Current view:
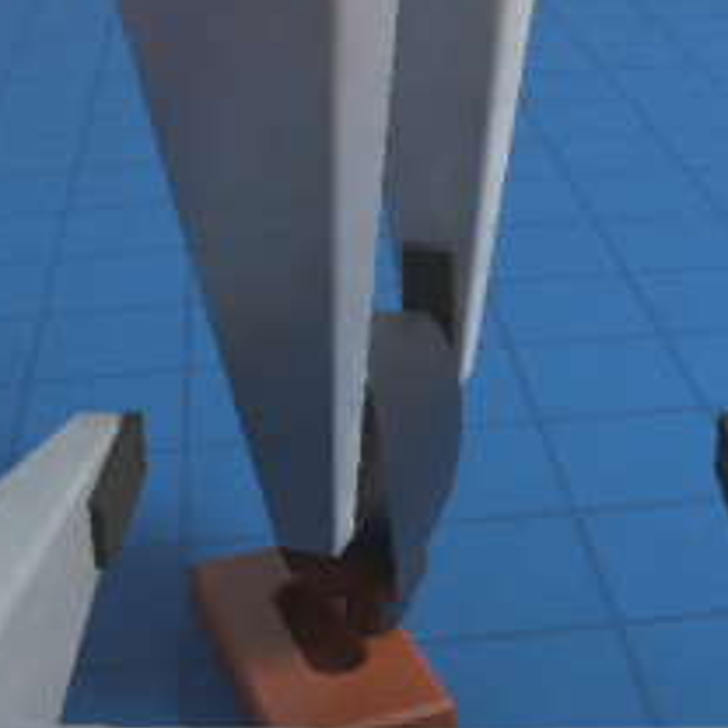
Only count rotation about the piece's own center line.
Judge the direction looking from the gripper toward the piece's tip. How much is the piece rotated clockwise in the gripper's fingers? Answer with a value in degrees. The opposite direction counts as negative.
-4.9
